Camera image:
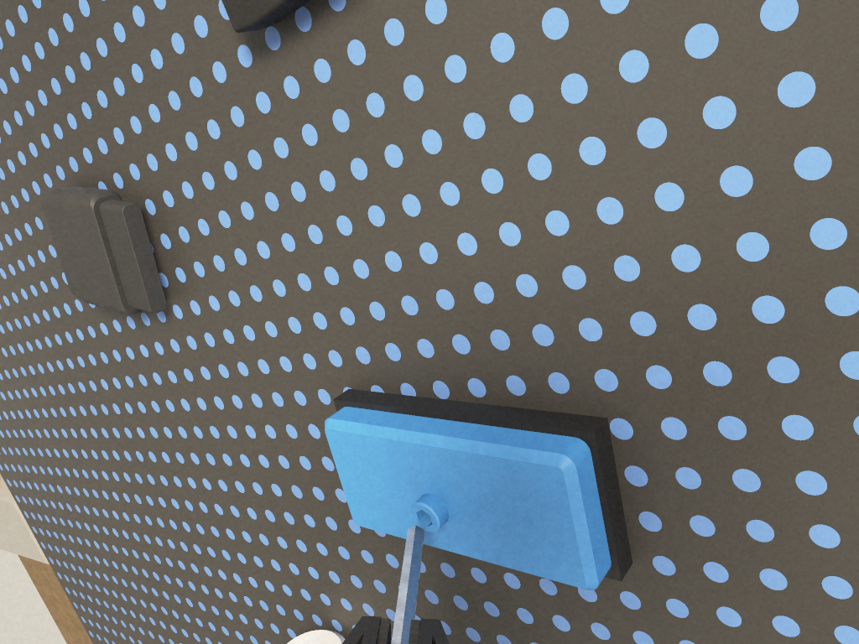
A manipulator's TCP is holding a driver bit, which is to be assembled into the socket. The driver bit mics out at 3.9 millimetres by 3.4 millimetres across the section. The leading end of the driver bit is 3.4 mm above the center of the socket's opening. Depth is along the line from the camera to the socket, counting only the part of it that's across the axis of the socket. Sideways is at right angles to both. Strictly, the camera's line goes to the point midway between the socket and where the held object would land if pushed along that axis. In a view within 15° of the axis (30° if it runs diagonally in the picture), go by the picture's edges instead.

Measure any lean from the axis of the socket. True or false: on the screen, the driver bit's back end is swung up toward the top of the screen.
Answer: False
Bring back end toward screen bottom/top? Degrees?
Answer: Toward screen top, 21°
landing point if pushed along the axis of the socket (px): (425, 523)
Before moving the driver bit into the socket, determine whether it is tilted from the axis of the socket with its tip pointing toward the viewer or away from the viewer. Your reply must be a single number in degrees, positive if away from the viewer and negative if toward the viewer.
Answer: 28
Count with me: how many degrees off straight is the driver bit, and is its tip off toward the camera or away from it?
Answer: 28 degrees, away from the camera.
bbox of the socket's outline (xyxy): [416, 510, 432, 526]
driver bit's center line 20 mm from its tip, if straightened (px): (353, 593)
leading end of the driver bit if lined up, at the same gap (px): (415, 527)
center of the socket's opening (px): (424, 518)
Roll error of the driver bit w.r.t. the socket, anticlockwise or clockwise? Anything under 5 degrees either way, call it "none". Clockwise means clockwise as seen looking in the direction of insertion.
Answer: clockwise
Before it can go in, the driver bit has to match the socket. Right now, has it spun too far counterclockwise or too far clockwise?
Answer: clockwise
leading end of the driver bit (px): (415, 532)
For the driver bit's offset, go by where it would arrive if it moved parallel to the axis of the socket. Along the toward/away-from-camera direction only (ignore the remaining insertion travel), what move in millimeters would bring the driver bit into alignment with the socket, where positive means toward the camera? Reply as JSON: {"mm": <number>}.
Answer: {"mm": 0.9}
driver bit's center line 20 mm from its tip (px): (407, 595)
